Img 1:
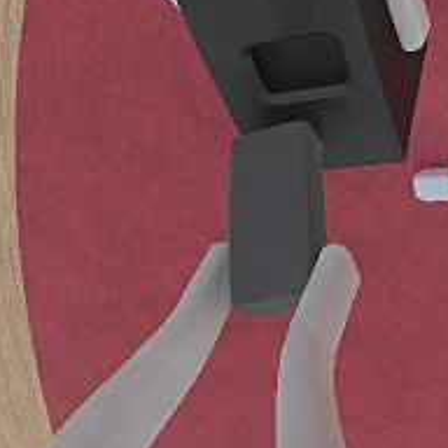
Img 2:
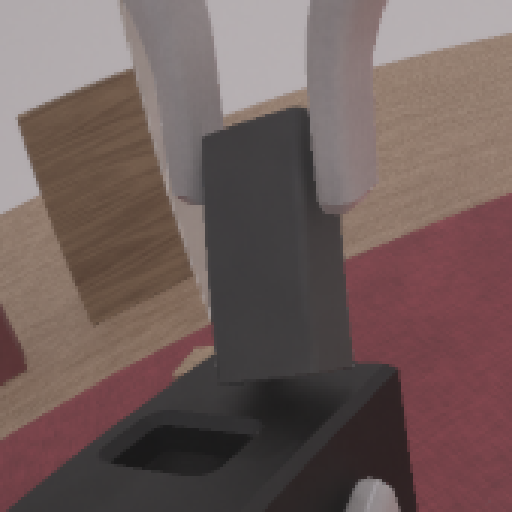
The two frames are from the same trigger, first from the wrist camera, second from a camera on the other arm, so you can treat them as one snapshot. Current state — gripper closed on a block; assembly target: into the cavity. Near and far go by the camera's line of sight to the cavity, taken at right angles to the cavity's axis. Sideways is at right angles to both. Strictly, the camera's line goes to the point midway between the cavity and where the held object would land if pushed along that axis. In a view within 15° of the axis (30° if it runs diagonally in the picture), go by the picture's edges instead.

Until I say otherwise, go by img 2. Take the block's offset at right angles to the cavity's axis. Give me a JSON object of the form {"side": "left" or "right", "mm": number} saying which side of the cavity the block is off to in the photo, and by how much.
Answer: {"side": "right", "mm": 15.5}
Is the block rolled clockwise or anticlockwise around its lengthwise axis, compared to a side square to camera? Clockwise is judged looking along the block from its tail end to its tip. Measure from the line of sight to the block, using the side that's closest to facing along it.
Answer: Clockwise
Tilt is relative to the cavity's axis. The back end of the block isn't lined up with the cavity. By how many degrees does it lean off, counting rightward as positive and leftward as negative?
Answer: +5°
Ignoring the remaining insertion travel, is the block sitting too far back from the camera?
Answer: Yes.
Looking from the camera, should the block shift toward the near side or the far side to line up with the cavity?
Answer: Near side
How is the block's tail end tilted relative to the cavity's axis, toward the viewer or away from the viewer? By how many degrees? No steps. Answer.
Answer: 20° away
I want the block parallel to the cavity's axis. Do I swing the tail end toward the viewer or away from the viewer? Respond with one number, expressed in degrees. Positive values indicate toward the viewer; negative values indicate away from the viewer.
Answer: +20
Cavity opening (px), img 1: [296, 70]
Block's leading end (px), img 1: [276, 141]
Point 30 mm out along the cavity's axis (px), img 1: [245, 197]
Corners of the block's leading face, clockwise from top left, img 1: [228, 138], [305, 117], [323, 144], [250, 162]
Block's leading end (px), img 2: [286, 376]
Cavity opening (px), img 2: [178, 439]
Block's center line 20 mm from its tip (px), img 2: [272, 222]
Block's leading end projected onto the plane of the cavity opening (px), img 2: [289, 396]
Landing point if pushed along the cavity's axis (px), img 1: [280, 131]
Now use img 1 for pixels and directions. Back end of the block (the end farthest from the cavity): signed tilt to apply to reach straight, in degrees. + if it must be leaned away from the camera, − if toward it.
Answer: -9°
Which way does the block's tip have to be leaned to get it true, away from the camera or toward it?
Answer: Away
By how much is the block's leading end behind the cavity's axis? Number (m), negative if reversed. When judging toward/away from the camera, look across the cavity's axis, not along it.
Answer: +0.0161
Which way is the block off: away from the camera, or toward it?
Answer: away
